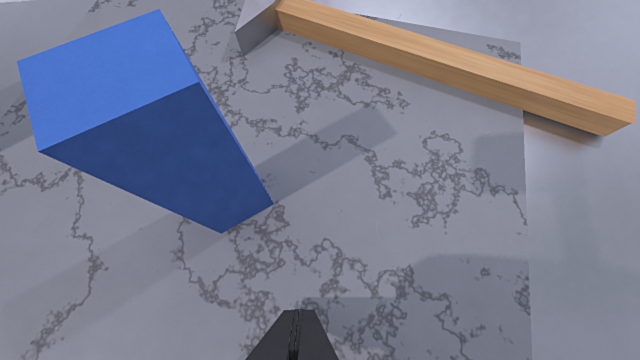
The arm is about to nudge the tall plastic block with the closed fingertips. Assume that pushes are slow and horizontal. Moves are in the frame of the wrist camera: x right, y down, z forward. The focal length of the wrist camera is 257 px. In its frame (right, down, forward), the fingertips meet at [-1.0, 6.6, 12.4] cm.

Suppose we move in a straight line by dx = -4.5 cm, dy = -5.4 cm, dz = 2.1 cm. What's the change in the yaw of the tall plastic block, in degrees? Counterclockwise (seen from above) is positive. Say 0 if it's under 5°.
-38

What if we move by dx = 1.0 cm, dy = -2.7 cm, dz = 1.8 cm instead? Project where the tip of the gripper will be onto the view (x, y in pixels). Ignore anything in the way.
[320, 250]
